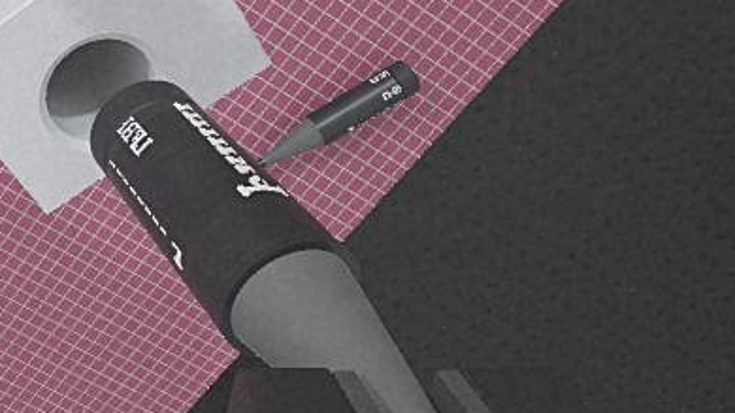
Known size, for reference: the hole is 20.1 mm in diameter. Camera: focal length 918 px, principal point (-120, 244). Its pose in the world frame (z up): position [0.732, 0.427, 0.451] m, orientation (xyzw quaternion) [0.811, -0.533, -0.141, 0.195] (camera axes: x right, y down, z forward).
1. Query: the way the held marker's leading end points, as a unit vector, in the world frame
[0.03, 0.21, -0.98]
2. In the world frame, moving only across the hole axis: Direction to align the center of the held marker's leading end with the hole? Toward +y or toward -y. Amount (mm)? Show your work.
Move to the right ≈ -3.4 mm, along [0.39, -0.92, -0.07]
Move toward the bottom of the picture ≈ -0.6 mm, along [-0.92, -0.39, -0.09]
y: -3.4 × -0.92 + -0.6 × -0.39 = 3.4 mm
=> +y, 3.4 mm
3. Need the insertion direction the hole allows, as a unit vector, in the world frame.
[0.06, 0.10, -0.99]
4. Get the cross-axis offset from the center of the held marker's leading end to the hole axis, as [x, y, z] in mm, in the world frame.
[-0.8, 3.4, 0.3]
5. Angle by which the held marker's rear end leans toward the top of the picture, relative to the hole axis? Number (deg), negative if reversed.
-1
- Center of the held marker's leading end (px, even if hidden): (139, 127)
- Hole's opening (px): (102, 94)
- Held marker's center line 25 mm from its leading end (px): (205, 203)
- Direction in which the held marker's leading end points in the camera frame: [-0.16, -0.56, 0.82]
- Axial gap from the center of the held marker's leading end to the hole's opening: 12.4 mm
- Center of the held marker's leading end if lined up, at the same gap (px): (120, 124)
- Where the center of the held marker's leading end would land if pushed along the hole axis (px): (120, 97)
